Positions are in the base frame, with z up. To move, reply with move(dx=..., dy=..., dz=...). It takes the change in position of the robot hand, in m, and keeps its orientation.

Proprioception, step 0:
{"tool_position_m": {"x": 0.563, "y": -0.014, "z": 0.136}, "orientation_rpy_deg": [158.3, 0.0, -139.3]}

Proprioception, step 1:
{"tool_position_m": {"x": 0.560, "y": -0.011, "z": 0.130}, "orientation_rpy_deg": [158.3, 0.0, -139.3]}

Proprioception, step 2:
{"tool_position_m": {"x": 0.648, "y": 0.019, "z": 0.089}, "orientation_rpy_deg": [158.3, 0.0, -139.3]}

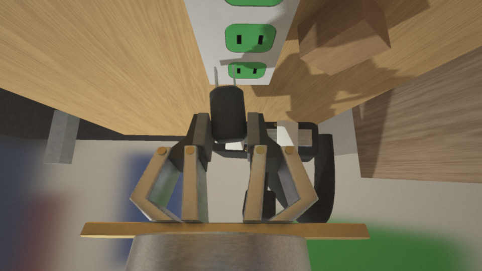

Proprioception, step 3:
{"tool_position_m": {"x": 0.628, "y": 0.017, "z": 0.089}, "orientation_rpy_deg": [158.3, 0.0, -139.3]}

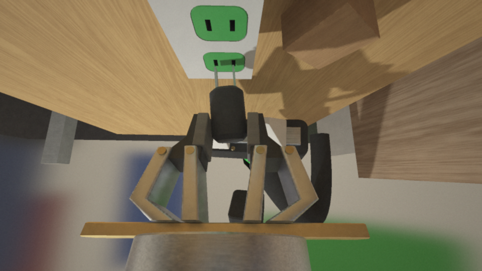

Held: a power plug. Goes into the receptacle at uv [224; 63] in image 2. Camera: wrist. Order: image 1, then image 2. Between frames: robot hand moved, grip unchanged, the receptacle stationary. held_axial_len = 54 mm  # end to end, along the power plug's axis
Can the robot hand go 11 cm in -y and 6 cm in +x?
move(dx=0.060, dy=-0.110, dz=0.000)

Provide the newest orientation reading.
[158.3, 0.0, -139.3]
